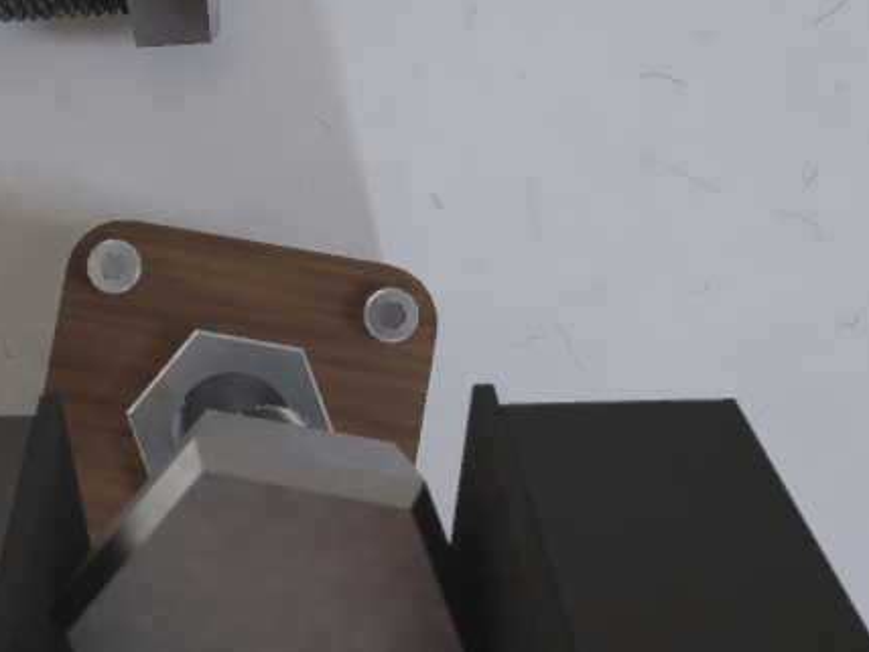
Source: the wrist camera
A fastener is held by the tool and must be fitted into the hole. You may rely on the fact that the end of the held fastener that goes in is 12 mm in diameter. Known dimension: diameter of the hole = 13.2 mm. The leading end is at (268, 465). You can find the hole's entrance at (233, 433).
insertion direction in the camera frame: [0.03, 0.06, 1.00]
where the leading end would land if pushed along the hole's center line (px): (267, 446)
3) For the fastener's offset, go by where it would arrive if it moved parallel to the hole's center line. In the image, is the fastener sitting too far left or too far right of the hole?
Right
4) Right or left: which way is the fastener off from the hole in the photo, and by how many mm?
Right, 3.7 mm
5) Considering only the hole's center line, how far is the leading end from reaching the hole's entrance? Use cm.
Unclear when looking along the axis: roughly 0.90 to 2.10 cm. A side view would help.
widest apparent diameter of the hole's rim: 123 px
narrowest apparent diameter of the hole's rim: 120 px
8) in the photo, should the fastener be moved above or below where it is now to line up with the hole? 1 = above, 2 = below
1
